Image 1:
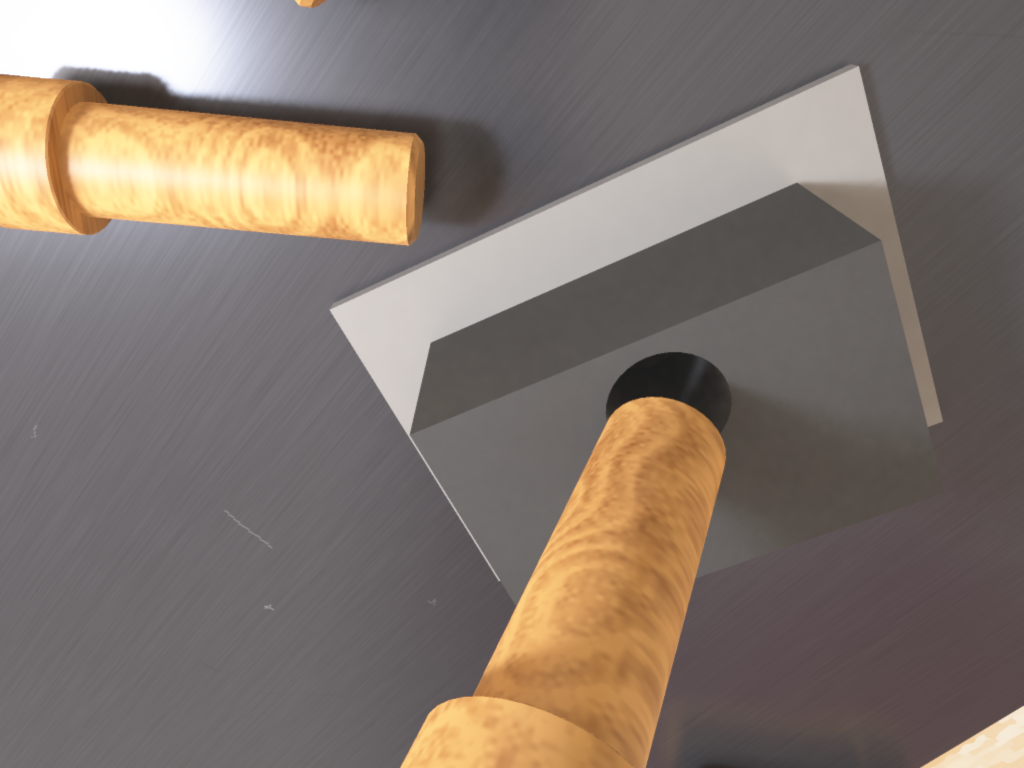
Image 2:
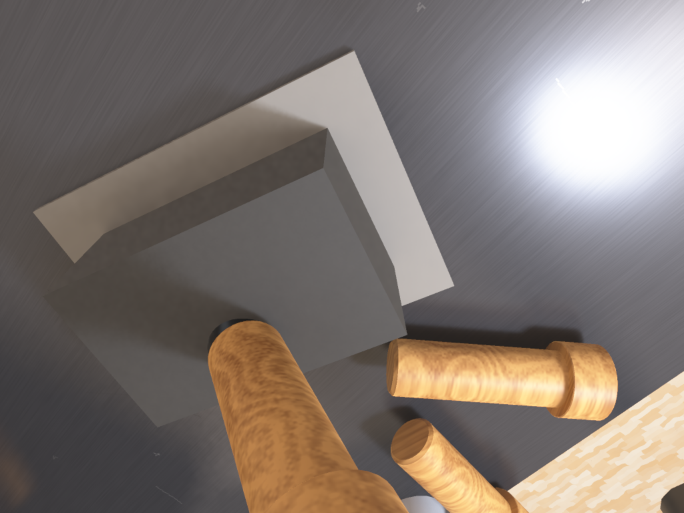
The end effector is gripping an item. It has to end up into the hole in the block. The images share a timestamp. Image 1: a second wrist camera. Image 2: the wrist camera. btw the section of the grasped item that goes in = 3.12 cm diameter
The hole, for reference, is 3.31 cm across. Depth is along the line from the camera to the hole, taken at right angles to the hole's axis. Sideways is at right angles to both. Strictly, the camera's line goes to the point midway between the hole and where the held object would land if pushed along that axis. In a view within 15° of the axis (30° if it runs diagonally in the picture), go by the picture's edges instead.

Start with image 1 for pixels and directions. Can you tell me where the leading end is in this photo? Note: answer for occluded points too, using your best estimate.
[664, 444]
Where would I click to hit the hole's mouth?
[668, 408]
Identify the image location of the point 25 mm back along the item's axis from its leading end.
[640, 507]
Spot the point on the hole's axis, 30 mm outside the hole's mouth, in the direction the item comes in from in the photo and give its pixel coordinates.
[692, 473]
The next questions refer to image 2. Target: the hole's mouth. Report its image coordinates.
[246, 350]
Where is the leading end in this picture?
[246, 353]
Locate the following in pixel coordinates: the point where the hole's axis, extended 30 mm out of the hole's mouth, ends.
[232, 400]
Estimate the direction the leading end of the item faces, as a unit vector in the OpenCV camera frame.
[-0.37, -0.33, 0.87]
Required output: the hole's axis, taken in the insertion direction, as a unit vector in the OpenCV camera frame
[0.00, -0.47, 0.89]
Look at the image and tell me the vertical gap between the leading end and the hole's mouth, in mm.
9
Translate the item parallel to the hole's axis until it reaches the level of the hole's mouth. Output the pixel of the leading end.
[249, 339]
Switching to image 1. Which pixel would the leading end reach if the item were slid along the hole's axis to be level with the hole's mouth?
[658, 426]
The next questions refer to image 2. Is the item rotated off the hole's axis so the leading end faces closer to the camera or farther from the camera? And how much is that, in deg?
13° farther
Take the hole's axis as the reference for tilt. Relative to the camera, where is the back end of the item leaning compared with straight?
Toward the camera
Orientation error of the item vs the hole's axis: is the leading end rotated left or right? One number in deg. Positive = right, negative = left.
-19
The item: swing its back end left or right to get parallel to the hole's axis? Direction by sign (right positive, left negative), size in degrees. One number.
-19
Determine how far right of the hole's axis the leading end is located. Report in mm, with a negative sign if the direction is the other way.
0
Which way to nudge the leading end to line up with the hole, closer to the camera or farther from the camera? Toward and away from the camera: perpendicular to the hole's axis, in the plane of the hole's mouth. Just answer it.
farther
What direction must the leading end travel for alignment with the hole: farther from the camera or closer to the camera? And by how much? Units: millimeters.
6 mm farther
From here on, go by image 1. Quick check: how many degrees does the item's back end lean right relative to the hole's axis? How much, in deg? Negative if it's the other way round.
-23
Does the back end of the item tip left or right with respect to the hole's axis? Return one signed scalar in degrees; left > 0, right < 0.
23
